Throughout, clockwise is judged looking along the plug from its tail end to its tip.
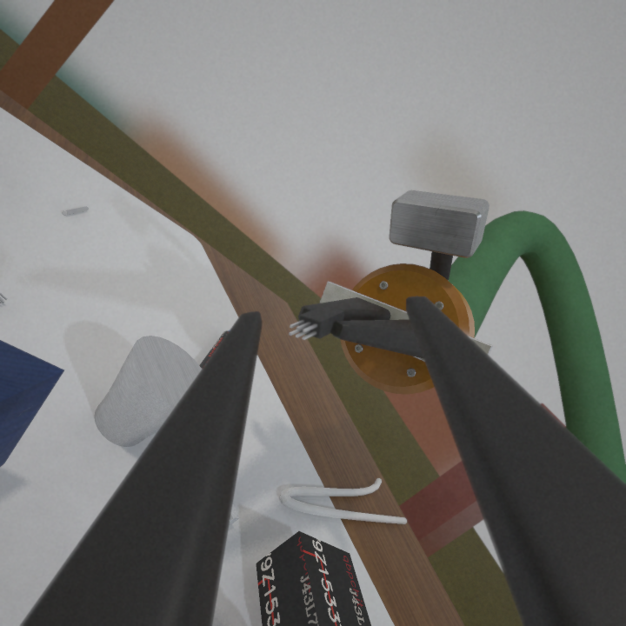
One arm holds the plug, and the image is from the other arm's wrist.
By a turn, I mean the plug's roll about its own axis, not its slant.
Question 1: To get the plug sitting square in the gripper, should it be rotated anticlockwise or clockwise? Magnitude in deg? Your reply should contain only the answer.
anticlockwise, 8°
